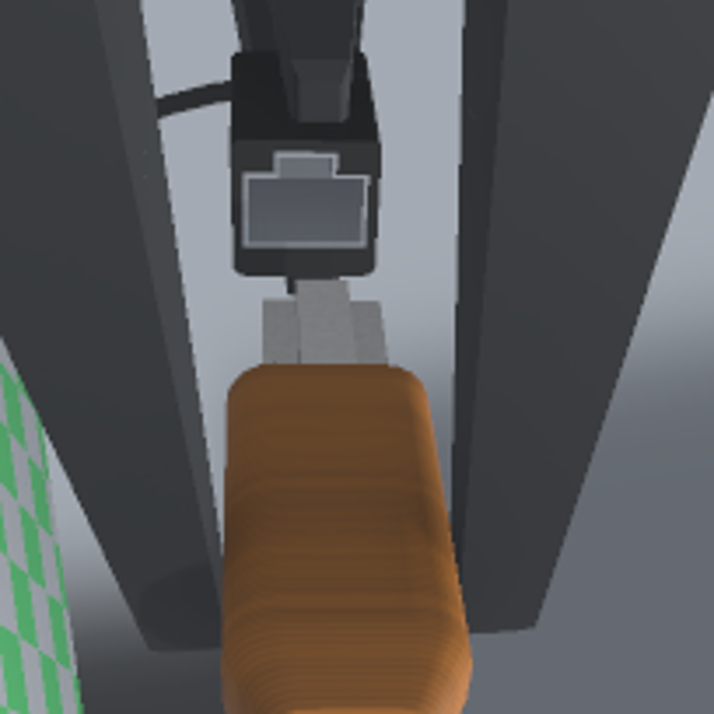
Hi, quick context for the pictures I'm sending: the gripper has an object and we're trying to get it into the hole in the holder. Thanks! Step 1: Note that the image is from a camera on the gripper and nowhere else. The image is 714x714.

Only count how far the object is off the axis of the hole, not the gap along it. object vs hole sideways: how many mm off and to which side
0.6 mm, right
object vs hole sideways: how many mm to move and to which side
0.6 mm, left
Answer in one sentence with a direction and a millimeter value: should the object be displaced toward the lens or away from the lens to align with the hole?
It should be displaced 5.7 mm toward the lens.
